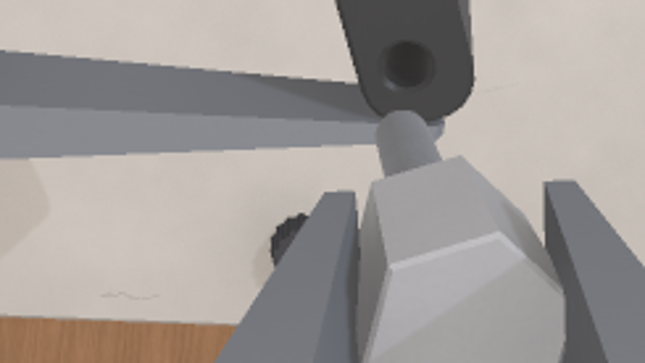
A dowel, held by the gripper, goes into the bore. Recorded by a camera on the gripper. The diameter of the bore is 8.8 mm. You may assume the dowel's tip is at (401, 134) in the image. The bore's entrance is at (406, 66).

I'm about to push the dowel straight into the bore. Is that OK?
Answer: Not yet. Tilt the dowel's back end 5.8 degrees to the left and 11.4 degrees further from the camera, pivoting on its tip. Move the dowel 2 mm nearer to the camera. Then guide it straight in.
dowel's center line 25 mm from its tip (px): (416, 178)
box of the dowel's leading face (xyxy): [382, 116, 420, 152]
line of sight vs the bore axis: 21.5 degrees
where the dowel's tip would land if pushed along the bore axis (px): (406, 76)
